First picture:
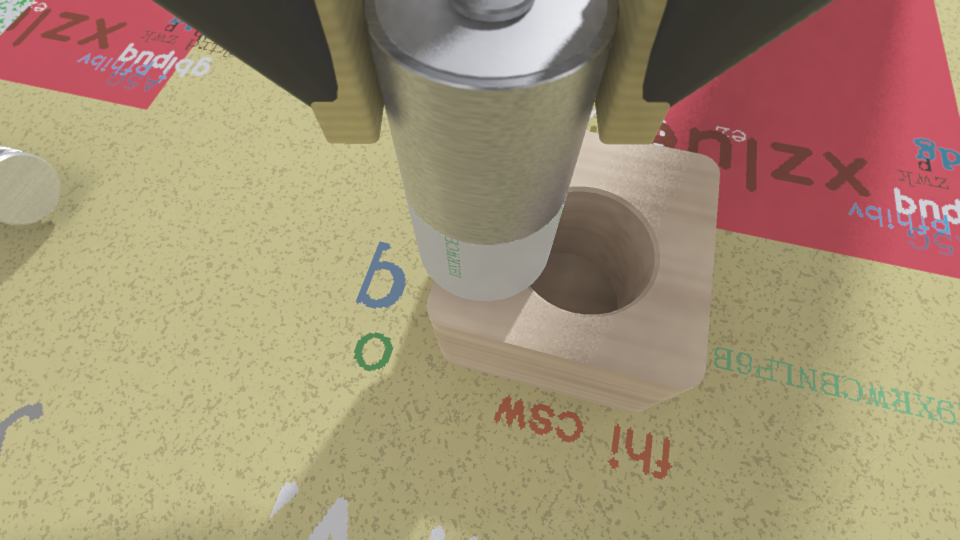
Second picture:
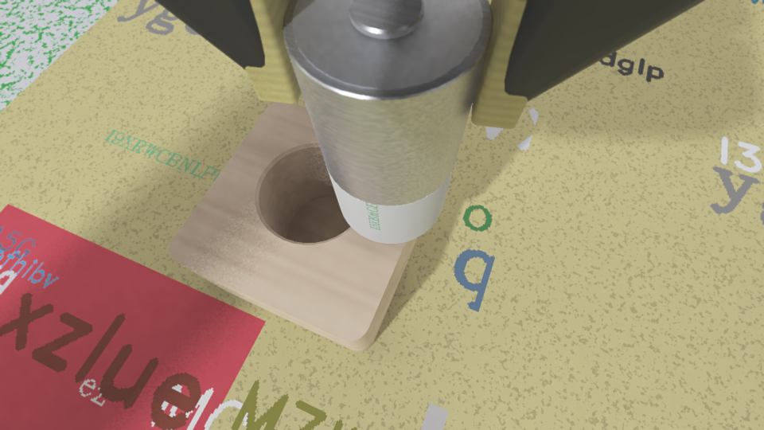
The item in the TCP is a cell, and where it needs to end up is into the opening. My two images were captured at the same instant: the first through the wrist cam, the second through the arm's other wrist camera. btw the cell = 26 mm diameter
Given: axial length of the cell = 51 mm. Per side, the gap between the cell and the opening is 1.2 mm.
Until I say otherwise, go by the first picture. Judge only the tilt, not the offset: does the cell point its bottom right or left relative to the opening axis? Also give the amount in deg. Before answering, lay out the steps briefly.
Bottom at (484, 241)
30 mm back along its center line: (487, 134)
If it were straight, that would be at (483, 139)
The difference has a component of 2.4 px right
At about 7.09 px/mm, that's 2.4 / 7.09 = 0.3 mm
Its top leans asin(0.3 / 30) = 1° that way, so its bottom points left
So: Left, 1°
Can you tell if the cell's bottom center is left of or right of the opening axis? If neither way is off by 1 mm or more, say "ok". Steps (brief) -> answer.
Bottom at (484, 241), opening at (585, 247)
Gap along the axis ≈ 2.9 mm
Pushed straight in, it lands at (484, 248)
Its miss has a component of 98.7 px left
Scale that way ≈ 4.93 px/mm
Offset = 98.7 / 4.93 = 20.0 mm
So: Left
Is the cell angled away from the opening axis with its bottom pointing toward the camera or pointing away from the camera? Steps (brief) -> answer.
If it were straight, the cell would be seen about 28° from end-on
It's seen about 30° from end-on
Its top leans 30 - 28 = 2° away from the camera, so its bottom points toward the camera
So: Toward
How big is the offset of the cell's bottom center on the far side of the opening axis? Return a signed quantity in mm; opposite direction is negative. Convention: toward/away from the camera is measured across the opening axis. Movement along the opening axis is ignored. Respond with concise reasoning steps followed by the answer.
The first picture: bottom at (484, 241), opening at (585, 247)
The second picture: bottom at (391, 194), opening at (312, 190)
Let g be the gap along the axis, d the offset away from the first picture's camera, and s the offset to the right in the first picture
s ≈ -20.0 mm
In the first picture it looks -6.2 mm out along the axis: 0.5 g + 0.85 d + 0.18 s = -6.2
In the second picture it looks -7.6 mm out along the axis: 0.51 g - 0.62 d + 0.6 s = -7.6
Solving: g = 2.9 mm, d = -4.7 mm
So: -4.7
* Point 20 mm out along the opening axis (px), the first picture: (609, 191)
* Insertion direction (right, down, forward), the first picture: [0.01, 0.42, 0.91]
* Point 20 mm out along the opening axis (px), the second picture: (295, 145)
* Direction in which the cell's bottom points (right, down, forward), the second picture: [0.03, 0.39, 0.92]
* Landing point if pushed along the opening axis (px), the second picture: (391, 200)
